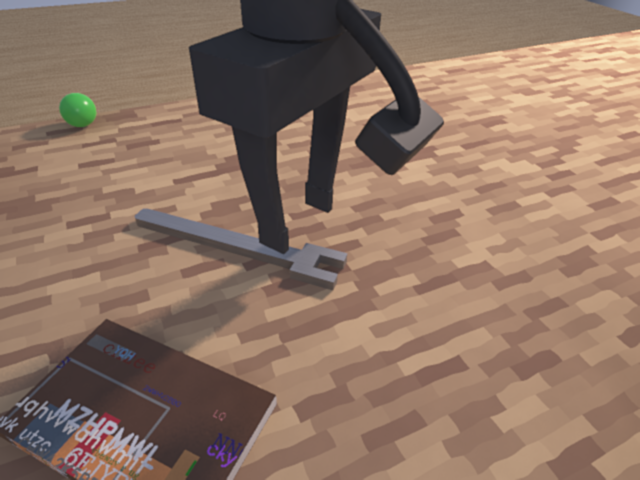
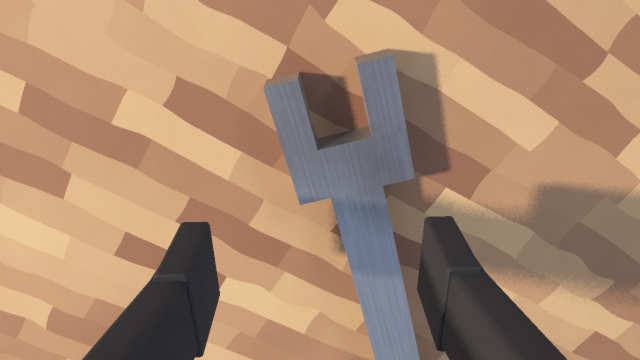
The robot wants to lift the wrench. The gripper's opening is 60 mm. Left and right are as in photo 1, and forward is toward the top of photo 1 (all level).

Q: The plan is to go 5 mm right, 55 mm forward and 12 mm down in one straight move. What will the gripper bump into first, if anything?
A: Nothing
